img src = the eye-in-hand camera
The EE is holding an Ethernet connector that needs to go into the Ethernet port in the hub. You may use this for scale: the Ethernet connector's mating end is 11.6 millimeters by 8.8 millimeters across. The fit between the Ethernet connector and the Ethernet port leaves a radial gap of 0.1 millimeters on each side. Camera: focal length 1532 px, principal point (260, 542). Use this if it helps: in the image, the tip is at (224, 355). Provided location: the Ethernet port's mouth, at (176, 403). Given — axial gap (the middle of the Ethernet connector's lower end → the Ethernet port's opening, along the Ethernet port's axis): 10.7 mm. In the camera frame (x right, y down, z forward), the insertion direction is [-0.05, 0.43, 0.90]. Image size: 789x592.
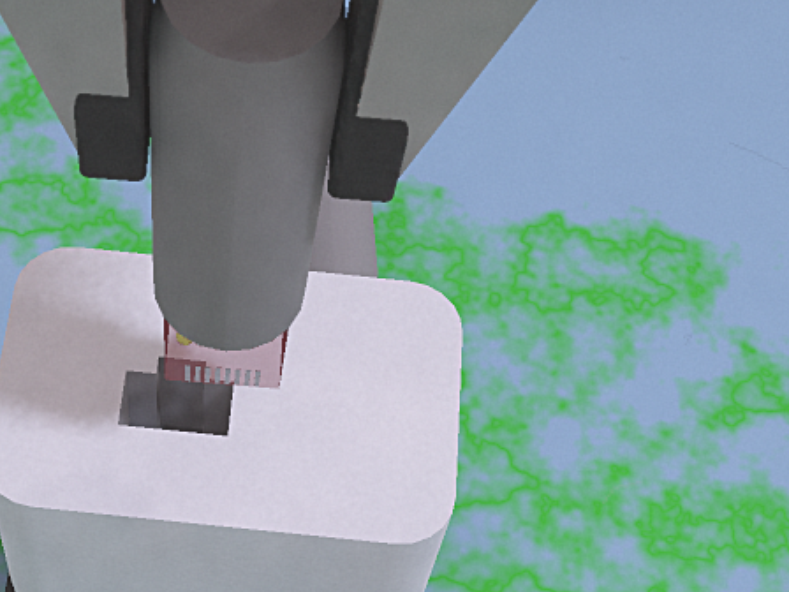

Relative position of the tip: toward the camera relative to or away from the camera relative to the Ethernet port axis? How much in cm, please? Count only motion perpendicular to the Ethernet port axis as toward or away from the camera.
toward, 0.06 cm

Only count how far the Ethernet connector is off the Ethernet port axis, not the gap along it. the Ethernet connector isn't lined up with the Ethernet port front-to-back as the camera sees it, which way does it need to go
back, away from the camera

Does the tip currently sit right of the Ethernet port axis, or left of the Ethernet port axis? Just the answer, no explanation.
right

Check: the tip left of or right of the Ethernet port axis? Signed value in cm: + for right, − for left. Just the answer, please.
0.49

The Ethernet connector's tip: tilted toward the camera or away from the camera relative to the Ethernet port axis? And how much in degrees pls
away, 6 degrees

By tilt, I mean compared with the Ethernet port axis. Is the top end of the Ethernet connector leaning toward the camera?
Yes

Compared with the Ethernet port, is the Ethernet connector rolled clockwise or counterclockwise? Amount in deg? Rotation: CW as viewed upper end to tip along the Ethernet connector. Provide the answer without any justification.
counterclockwise, 2 degrees
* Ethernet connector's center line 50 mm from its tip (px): (247, 44)
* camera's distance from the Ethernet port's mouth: 16.7 cm
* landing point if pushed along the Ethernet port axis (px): (221, 409)
